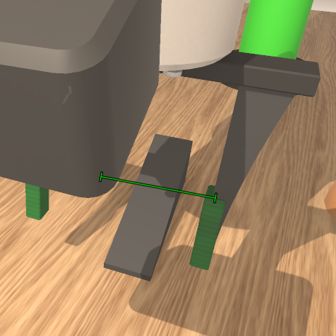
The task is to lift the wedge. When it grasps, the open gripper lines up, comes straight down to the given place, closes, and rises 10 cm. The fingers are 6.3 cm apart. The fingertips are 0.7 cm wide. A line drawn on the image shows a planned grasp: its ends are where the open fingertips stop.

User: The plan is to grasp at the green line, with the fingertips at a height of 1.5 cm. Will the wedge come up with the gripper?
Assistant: Yes
